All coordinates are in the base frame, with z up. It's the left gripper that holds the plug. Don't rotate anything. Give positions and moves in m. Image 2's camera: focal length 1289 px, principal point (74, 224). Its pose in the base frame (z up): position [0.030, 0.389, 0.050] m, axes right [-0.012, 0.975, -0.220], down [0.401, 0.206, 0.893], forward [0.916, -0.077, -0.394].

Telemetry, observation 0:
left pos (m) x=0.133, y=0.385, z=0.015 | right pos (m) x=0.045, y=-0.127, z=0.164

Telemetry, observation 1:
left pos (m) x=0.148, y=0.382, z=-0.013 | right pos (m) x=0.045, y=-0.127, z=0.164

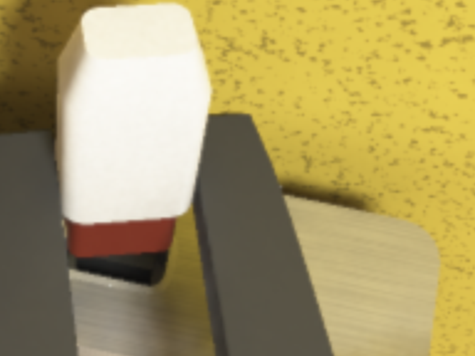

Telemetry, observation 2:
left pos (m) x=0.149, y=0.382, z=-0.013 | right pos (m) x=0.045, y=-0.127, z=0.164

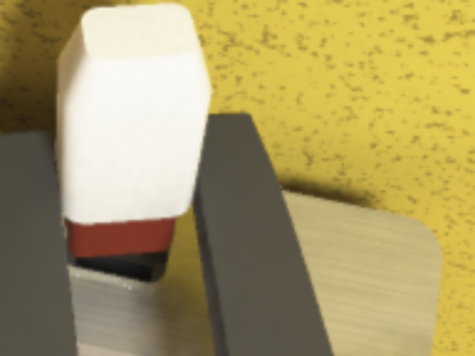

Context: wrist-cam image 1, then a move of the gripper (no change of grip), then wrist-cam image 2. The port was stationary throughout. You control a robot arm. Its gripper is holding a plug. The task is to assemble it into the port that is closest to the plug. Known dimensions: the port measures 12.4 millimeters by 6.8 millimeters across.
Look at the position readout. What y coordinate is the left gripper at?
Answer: 0.382

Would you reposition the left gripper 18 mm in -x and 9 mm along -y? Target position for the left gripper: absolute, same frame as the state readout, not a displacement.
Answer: x=0.131, y=0.373, z=-0.013
